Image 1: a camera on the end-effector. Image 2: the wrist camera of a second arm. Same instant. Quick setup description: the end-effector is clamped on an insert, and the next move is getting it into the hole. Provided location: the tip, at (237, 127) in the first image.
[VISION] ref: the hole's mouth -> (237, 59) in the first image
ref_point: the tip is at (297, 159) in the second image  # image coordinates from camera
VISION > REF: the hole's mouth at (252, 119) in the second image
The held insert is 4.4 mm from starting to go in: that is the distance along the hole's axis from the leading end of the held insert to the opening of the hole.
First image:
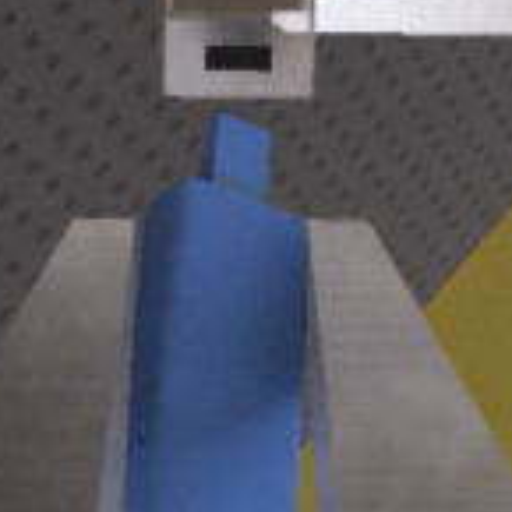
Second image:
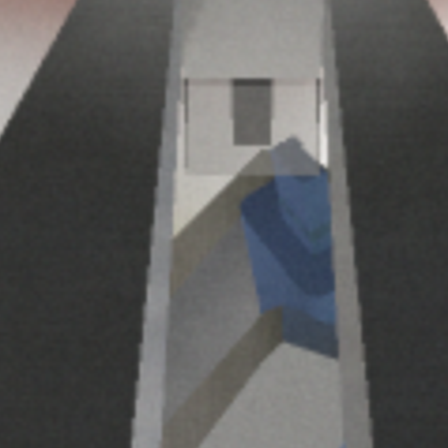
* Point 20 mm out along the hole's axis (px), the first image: (238, 251)
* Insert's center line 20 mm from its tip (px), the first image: (218, 344)
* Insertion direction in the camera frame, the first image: [0.00, -0.69, 0.72]
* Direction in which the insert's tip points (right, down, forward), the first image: [0.08, -0.77, 0.63]
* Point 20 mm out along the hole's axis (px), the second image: (252, 291)
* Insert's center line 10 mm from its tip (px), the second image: (311, 238)
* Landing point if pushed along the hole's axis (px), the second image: (298, 119)
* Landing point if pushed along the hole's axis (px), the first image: (237, 88)
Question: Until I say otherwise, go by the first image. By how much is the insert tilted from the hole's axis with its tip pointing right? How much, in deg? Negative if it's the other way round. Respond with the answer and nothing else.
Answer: 4.4
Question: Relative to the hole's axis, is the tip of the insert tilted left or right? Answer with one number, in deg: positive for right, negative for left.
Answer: 4.4
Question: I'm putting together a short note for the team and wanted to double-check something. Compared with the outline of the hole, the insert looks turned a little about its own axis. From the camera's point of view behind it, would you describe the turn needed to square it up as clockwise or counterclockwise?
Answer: Counterclockwise
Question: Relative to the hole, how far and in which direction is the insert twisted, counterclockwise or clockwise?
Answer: It's twisted 30.9° clockwise.
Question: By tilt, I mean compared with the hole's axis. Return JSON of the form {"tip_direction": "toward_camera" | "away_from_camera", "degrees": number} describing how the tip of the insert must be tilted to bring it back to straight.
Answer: {"tip_direction": "away_from_camera", "degrees": 7.3}
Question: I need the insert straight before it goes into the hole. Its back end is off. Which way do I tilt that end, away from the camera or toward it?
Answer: Toward the camera.
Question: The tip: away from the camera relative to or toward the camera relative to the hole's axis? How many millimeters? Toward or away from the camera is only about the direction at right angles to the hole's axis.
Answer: Away, 3.7 mm
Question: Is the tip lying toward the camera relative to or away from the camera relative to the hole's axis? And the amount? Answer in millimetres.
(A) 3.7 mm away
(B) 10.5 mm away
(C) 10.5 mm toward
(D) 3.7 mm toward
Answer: A
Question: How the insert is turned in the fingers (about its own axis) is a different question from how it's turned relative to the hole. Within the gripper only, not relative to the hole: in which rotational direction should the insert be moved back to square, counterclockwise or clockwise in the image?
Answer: Counterclockwise
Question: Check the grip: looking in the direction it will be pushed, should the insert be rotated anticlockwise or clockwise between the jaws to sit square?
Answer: It should be rotated anticlockwise between the jaws.
